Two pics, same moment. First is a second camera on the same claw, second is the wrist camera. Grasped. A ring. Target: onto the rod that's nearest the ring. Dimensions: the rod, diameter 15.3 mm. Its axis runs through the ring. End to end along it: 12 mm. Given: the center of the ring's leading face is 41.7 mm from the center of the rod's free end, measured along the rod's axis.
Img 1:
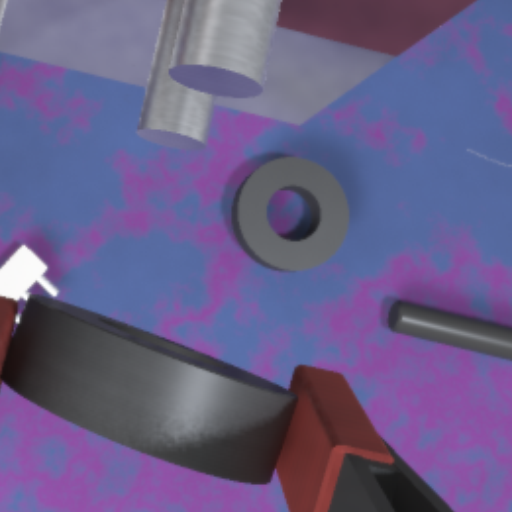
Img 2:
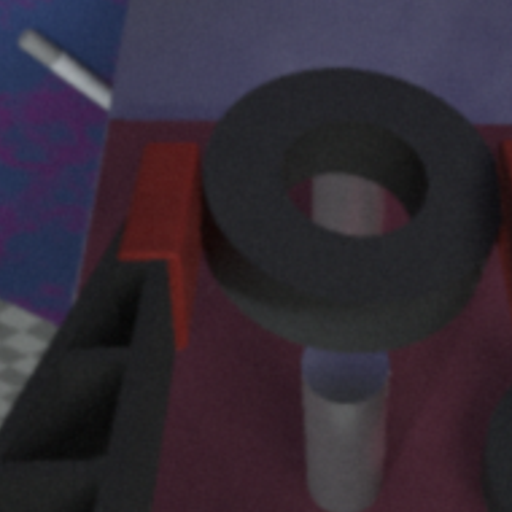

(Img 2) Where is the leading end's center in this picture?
(343, 228)
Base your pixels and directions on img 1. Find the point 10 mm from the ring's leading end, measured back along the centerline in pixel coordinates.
(139, 407)
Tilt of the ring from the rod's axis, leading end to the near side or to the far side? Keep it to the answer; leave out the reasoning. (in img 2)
Near side
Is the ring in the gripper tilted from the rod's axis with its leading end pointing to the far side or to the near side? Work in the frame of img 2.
Near side
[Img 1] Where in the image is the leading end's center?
(162, 343)
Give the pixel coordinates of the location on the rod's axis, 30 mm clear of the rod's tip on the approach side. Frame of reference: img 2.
(345, 271)
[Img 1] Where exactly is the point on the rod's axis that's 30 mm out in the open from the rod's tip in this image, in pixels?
(176, 266)
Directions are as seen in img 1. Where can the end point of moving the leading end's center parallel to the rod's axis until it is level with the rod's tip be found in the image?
(218, 82)
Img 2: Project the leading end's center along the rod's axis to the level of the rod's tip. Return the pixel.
(342, 364)
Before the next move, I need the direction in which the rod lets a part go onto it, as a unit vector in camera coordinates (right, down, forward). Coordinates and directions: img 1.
[0.22, -0.96, 0.19]
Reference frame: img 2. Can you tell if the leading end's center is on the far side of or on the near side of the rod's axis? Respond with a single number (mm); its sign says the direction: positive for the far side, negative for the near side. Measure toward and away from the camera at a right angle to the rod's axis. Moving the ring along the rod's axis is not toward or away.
0.0
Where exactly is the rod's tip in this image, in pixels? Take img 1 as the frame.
(215, 81)
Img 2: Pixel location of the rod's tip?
(345, 364)
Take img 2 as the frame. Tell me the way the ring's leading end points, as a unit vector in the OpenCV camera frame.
[-0.12, 0.69, 0.71]
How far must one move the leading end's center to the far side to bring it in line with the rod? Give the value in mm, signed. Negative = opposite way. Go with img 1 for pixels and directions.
-0.1
